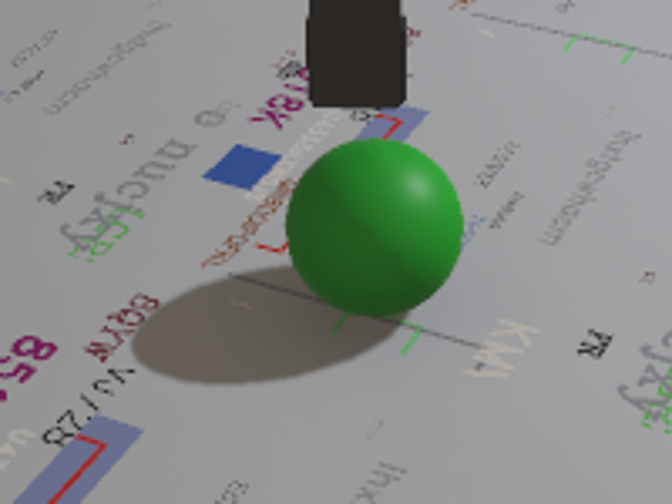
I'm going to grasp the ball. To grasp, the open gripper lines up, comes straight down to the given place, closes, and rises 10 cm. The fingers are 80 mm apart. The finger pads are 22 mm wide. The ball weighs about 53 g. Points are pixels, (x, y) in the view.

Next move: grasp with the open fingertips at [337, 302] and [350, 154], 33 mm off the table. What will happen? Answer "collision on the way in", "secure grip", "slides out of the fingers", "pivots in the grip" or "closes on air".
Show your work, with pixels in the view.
Way in: clear.
The fingers overlap it by 23 mm from their tips.
Width at the pads: 54 mm
Once gripped, the pads press on it about 10° from head-on.
Weight: about 53 g
Center of mass: [374, 227], 9 mm horizontally from the middle of where it's gripped
The pads can hold that.
Answer: secure grip
